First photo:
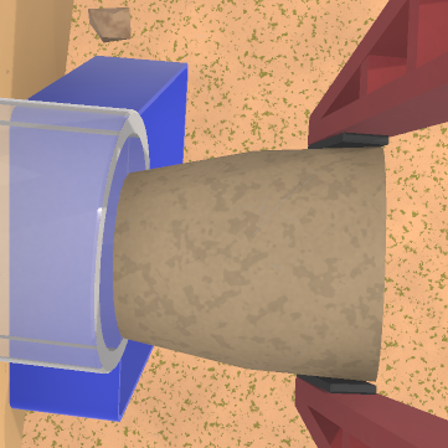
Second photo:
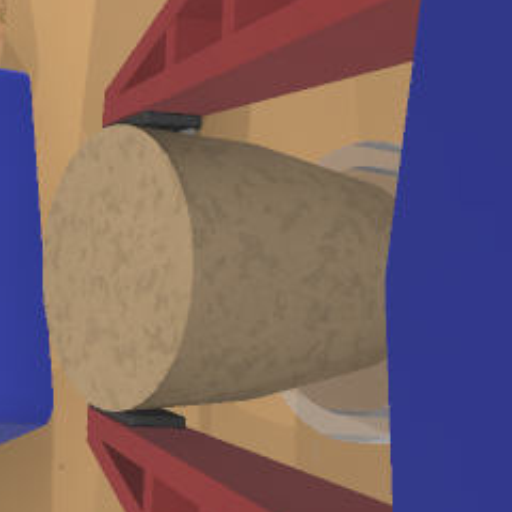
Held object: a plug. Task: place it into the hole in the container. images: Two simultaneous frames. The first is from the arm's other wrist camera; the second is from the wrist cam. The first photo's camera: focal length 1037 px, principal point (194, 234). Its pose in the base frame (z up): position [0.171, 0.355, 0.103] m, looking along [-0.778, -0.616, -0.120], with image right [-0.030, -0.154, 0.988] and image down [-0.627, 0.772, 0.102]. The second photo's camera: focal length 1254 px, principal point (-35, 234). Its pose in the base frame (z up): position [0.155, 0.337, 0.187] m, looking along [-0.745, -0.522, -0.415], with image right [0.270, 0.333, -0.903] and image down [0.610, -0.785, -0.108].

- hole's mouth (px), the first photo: (125, 242)
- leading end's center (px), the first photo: (129, 255)
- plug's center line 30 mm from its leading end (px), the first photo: (337, 262)
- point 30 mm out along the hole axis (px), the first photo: (330, 263)
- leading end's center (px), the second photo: (350, 274)
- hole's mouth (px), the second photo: (350, 289)
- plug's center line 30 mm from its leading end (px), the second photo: (151, 268)
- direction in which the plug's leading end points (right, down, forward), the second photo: [0.91, 0.04, 0.42]
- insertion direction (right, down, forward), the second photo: [0.90, 0.11, 0.41]
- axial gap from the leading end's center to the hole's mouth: 1.0 mm
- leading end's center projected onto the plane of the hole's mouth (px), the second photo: (356, 275)
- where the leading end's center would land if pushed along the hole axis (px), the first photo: (122, 254)
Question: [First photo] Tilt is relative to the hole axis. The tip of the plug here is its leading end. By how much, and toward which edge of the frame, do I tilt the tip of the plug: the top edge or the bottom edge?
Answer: 4° toward the top edge
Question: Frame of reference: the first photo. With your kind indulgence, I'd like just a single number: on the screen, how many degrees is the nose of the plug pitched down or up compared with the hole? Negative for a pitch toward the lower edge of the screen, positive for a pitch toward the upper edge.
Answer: -4°
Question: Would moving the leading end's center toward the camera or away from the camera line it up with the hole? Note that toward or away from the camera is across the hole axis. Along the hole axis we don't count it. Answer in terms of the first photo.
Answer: away
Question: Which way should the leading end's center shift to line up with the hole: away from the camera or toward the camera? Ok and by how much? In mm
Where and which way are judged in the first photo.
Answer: away, 0.9 mm
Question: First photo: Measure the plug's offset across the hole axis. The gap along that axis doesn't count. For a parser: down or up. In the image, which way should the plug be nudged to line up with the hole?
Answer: up
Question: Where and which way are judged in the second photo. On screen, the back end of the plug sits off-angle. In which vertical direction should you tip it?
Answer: Up
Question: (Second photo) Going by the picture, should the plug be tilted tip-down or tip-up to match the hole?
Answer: tip-down
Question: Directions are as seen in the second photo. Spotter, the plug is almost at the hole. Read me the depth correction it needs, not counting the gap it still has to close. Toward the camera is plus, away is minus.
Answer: -0.8 mm
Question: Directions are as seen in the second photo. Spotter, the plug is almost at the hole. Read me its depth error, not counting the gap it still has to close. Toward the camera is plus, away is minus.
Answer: +0.8 mm
